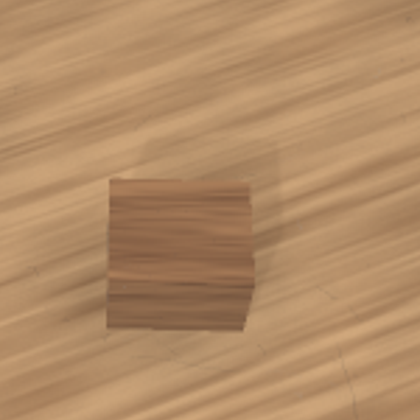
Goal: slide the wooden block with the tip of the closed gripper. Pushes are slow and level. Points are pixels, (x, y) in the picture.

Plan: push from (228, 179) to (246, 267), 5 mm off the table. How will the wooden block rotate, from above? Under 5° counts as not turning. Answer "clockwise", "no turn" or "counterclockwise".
clockwise
